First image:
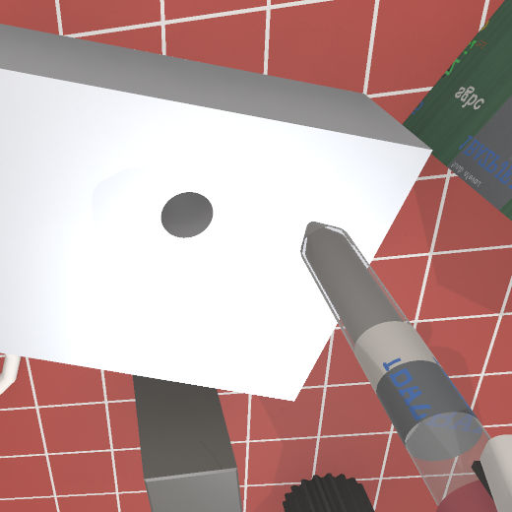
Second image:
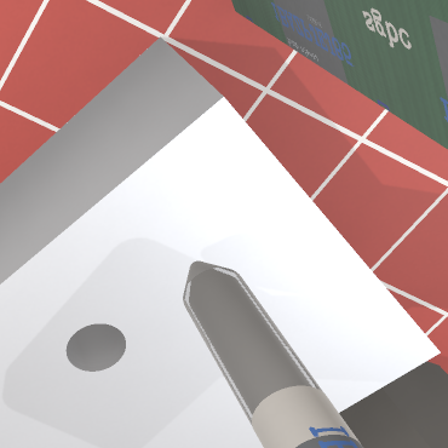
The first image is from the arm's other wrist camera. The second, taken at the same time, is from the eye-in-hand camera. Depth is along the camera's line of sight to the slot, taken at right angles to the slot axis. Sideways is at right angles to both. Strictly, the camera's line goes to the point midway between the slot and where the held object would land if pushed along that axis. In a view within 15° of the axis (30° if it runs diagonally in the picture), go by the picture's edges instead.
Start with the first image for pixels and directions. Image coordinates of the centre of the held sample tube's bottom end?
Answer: (312,226)

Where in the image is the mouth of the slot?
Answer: (186,215)

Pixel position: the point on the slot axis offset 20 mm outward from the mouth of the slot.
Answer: (200,260)

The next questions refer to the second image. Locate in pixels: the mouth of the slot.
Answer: (96,348)

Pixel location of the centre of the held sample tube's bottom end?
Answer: (196,267)

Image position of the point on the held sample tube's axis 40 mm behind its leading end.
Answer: (288,410)

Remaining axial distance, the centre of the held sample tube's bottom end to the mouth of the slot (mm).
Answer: 7 mm

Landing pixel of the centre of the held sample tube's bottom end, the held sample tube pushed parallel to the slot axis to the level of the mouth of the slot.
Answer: (185,248)

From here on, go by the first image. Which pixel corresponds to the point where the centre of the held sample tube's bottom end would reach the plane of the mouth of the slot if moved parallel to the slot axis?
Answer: (303,212)

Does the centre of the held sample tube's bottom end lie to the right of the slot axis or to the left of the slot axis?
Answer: right

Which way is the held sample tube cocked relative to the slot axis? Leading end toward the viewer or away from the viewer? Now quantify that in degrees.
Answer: toward, 1 degree
